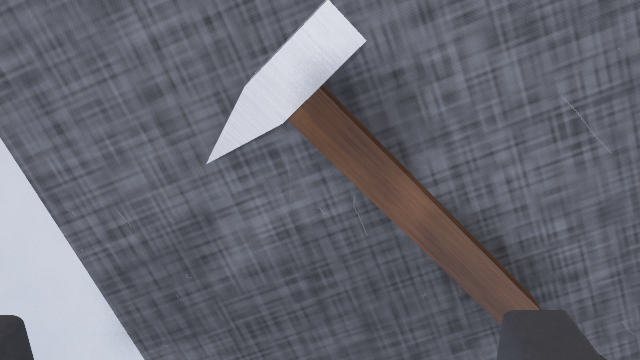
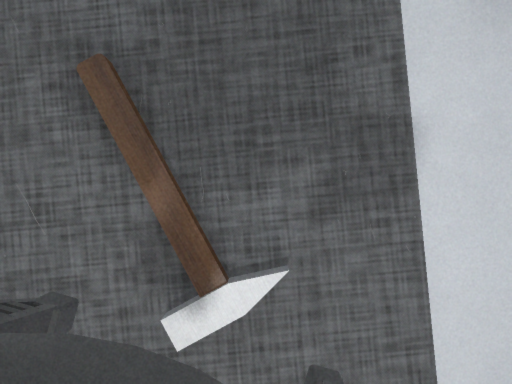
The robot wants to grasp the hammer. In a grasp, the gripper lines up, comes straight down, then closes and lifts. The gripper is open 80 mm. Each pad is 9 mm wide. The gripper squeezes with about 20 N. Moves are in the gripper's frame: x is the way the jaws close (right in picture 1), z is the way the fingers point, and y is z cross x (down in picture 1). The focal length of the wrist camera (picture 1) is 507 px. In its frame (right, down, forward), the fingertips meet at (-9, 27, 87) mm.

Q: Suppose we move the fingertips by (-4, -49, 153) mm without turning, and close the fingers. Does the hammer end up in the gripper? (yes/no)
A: no
